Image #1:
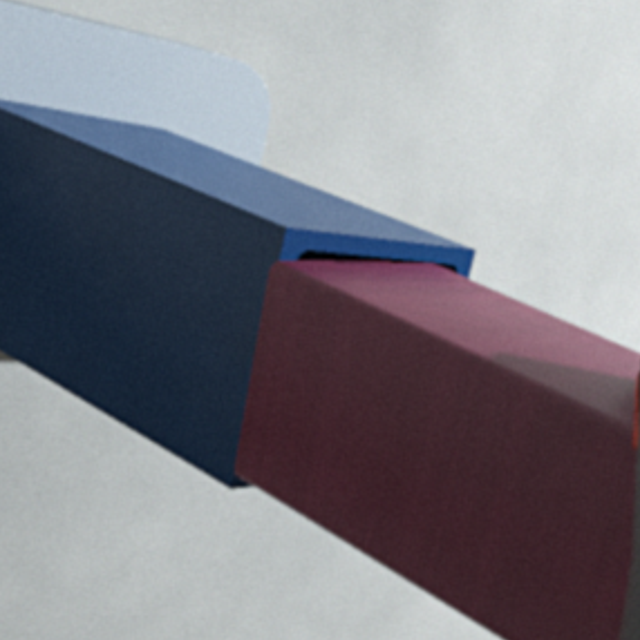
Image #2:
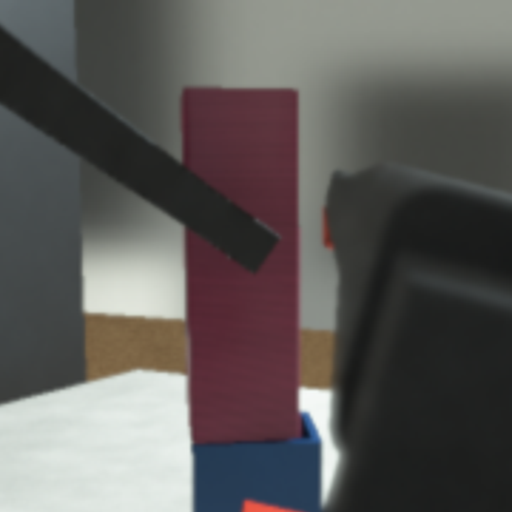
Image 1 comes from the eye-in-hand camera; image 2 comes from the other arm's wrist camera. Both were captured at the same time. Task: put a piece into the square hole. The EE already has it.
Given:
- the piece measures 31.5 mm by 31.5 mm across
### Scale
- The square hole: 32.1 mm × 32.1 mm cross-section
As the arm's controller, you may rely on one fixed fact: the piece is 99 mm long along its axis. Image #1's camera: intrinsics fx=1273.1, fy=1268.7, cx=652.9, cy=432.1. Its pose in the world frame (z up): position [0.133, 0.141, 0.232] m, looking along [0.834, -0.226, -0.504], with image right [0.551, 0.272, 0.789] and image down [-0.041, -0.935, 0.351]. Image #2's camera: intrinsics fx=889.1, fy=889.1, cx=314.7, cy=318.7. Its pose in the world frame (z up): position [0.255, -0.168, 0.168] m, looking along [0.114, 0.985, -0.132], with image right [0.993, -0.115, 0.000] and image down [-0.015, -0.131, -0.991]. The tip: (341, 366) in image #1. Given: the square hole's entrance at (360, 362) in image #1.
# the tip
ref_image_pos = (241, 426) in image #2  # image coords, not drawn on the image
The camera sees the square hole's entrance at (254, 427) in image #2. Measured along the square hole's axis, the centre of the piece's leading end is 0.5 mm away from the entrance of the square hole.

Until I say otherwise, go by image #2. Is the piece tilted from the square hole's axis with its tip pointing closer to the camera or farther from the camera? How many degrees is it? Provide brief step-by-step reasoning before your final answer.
If it were straight, the piece would be seen about 76° from end-on
It's seen about 75° from end-on
Its tail end leans 76 - 75 = 1° closer to the camera, so its tip points farther from the camera
Final answer: Farther, 1°
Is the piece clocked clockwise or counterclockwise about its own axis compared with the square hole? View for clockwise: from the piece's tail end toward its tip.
Counterclockwise
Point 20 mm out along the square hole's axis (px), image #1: (457, 408)
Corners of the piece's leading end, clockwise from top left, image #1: (271, 260), (440, 263), (399, 454), (232, 479)
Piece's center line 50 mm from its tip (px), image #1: (605, 502)
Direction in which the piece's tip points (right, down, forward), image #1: [-0.78, -0.37, 0.50]
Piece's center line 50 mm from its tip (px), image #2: (239, 262)
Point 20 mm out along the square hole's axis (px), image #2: (253, 362)
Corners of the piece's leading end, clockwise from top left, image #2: (187, 415), (285, 411), (300, 438), (190, 443)
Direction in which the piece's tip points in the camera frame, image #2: [0.00, 0.99, 0.15]
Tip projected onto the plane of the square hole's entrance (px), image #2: (241, 427)
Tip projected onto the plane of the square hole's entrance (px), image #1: (339, 365)
